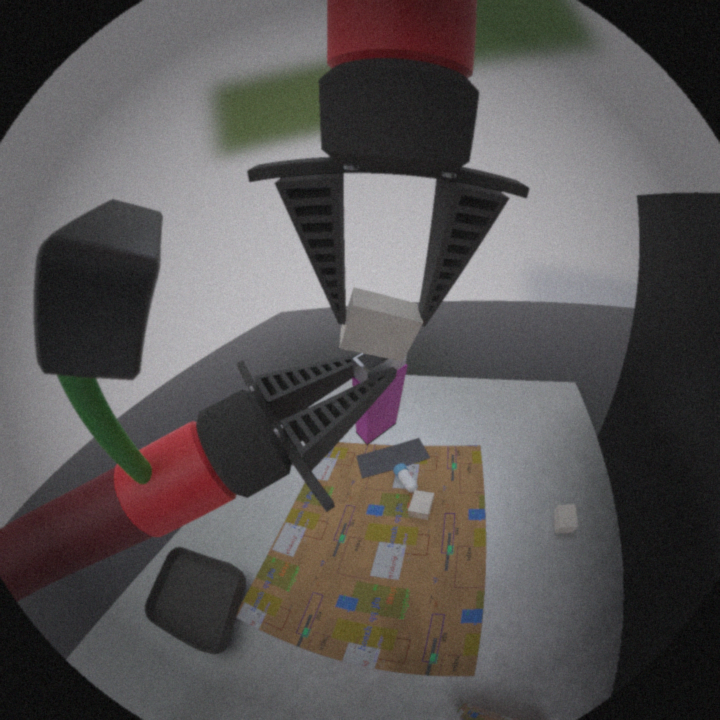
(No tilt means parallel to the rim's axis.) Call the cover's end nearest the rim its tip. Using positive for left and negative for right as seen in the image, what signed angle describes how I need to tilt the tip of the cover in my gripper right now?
-17°

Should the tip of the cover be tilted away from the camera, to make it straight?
Yes

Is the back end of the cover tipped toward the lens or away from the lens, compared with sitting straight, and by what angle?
Away from the lens, 6°

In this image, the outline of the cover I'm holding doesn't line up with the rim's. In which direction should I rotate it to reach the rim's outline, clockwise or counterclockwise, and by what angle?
Counterclockwise, 38°.

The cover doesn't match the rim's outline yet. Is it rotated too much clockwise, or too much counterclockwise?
It's rotated too much clockwise.

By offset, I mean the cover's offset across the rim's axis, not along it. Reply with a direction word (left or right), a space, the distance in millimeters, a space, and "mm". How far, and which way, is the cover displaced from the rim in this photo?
left 6.9 mm

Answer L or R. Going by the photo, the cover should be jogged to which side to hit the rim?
R

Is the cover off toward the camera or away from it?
toward

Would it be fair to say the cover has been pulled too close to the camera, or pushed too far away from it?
pulled
